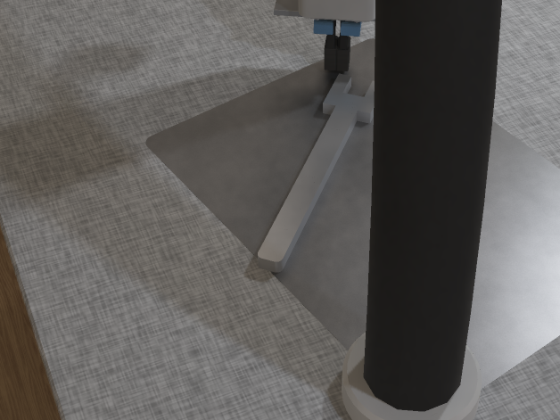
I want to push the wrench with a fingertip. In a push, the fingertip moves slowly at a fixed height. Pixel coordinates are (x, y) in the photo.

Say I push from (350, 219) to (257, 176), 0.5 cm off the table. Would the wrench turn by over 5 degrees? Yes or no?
Yes

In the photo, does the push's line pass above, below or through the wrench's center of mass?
Below it

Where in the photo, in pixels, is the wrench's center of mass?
(323, 157)

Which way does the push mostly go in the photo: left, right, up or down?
left
